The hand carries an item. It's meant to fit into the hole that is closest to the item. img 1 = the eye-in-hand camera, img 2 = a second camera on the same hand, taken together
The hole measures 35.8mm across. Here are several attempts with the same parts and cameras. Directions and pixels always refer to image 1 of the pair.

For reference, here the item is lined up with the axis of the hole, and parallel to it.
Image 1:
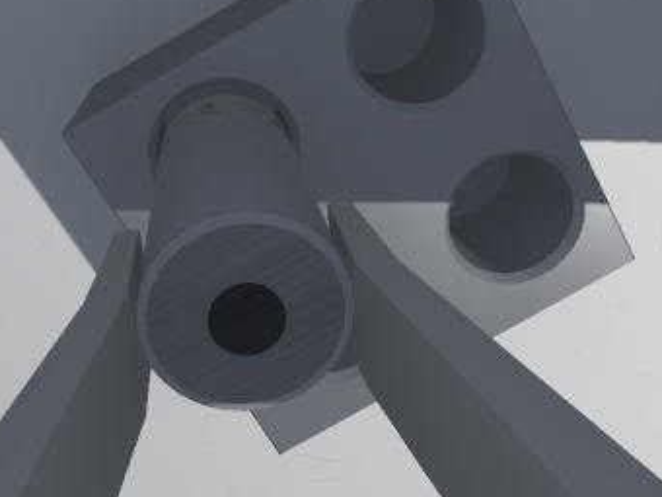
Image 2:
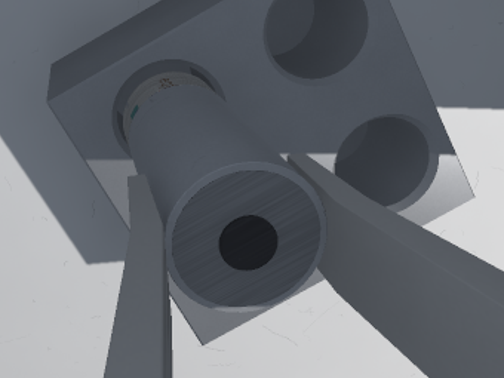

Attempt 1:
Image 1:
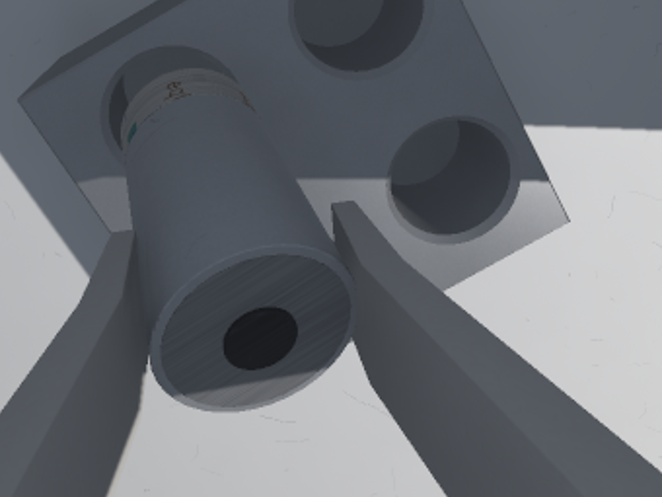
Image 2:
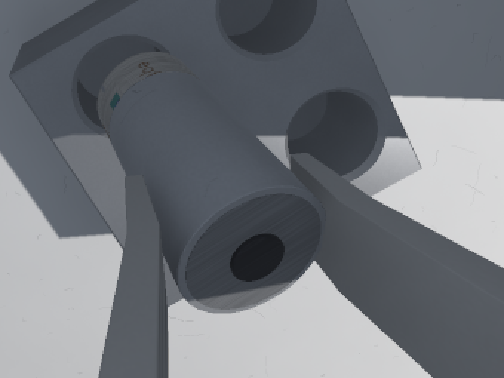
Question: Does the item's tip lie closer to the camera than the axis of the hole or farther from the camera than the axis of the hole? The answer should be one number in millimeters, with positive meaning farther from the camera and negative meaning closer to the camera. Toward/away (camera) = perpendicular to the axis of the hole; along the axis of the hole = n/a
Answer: -2
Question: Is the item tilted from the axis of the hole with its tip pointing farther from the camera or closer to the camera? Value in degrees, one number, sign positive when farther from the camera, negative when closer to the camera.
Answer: -10
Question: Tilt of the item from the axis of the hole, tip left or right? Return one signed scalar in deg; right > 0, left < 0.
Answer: -11
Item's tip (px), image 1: (188, 127)

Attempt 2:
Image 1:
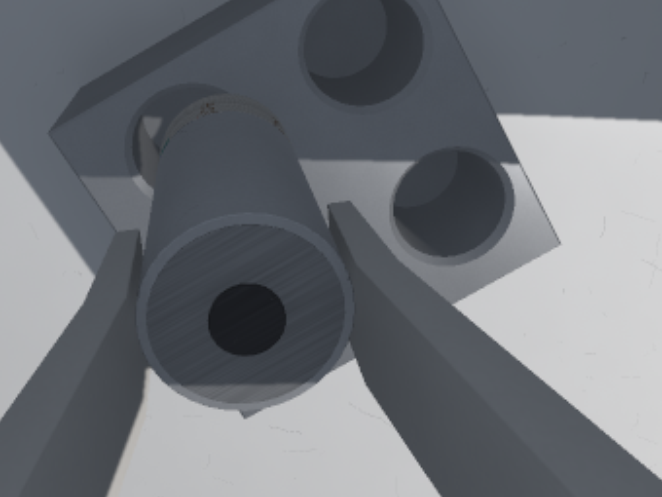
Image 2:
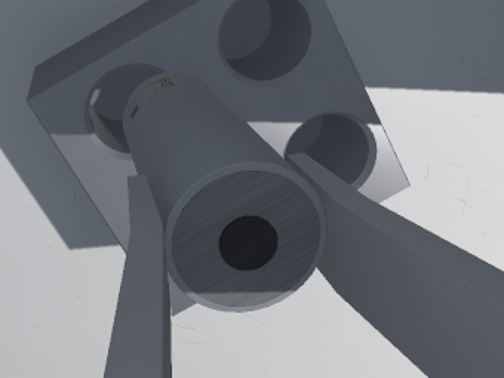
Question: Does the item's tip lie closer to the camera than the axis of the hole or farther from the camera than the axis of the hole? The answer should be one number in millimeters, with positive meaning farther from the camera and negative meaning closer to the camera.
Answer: -6
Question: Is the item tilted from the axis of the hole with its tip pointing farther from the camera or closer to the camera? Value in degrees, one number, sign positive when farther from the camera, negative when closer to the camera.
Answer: 0
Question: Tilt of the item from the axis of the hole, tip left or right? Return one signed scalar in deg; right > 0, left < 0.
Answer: 0
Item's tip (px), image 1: (225, 155)

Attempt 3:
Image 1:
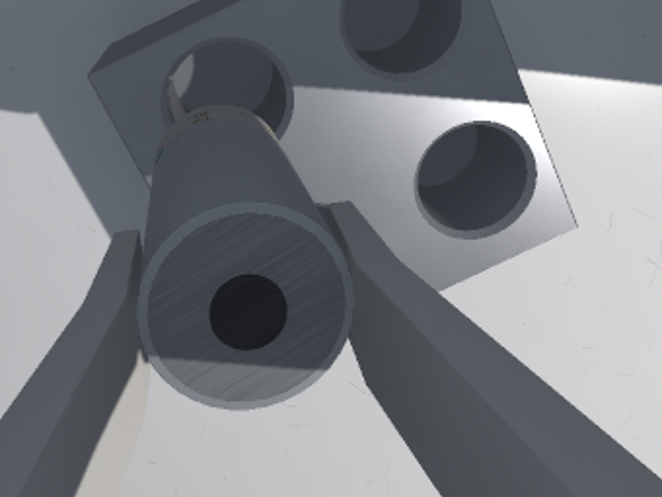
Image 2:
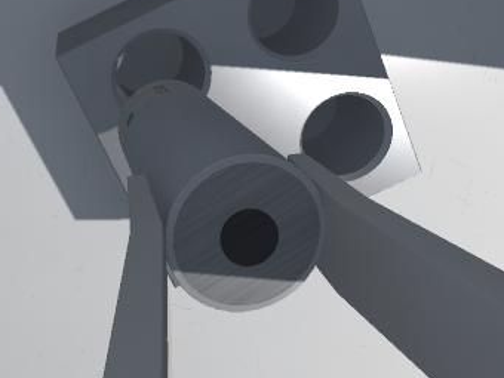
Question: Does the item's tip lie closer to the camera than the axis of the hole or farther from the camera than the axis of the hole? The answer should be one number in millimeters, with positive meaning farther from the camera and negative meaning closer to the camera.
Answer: 9
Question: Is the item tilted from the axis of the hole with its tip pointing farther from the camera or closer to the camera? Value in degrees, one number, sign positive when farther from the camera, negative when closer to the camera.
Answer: 3
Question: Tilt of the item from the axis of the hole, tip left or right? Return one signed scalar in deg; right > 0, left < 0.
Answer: -2
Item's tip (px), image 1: (218, 167)

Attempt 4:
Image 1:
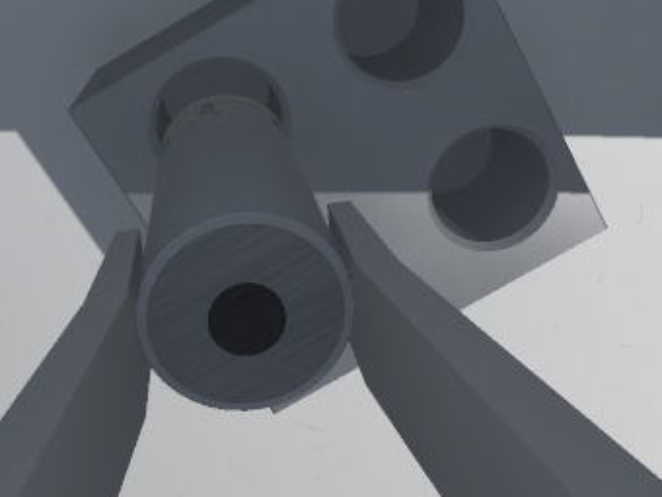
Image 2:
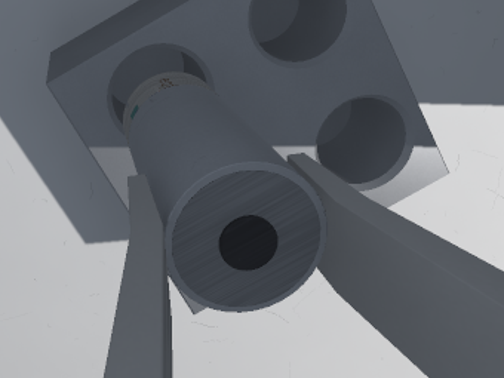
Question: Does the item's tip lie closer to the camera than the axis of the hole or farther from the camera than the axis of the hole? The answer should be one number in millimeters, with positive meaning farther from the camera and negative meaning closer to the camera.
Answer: 3
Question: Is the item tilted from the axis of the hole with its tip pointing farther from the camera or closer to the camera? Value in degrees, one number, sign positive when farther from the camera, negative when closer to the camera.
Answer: 0
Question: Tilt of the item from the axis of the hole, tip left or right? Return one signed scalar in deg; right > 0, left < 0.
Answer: 0
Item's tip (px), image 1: (225, 156)
